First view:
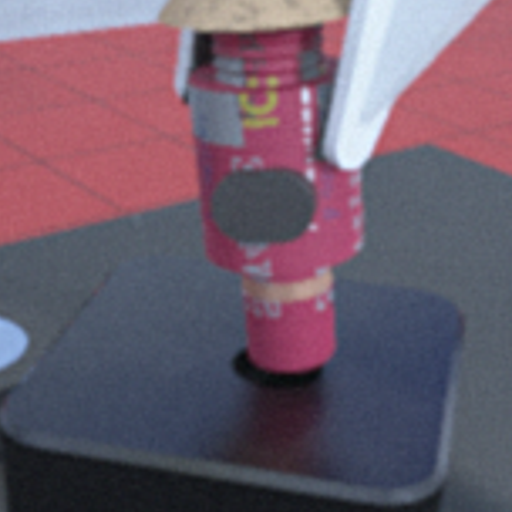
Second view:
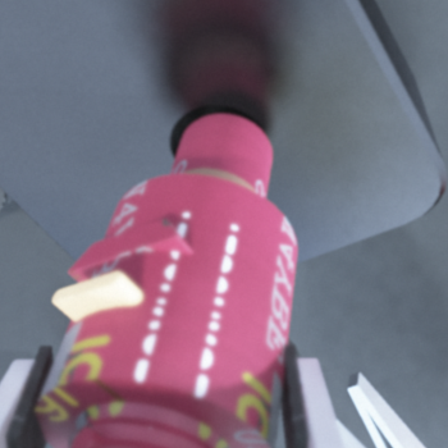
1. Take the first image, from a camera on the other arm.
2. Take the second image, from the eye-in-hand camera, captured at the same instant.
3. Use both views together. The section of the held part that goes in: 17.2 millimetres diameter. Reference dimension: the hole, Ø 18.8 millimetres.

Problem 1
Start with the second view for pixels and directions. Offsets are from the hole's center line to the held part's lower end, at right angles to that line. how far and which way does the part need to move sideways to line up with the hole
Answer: 1.8 mm left

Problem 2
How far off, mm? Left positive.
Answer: -1.8 mm

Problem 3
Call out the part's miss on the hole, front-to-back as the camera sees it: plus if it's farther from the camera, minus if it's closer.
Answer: -2.0 mm

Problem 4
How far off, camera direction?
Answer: 2.0 mm too close to the camera.

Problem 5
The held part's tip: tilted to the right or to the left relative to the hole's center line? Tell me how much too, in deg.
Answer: right, 7 degrees

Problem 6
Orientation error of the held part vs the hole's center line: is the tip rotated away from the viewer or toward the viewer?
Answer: toward

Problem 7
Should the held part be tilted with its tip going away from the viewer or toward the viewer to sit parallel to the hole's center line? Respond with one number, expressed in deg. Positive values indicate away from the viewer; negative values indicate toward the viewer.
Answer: 4
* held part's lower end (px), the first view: [291, 351]
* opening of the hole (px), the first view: [277, 365]
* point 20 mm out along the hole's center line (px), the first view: [283, 274]
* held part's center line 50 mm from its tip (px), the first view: [273, 103]
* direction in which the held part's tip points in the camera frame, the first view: [0.08, 0.89, 0.45]
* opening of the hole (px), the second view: [217, 145]
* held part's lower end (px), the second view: [227, 148]
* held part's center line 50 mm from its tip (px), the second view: [163, 401]
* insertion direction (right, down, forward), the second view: [0.04, -0.58, 0.81]
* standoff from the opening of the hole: 3.2 mm
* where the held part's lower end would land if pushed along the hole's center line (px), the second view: [228, 137]
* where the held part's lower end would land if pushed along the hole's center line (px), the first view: [290, 365]
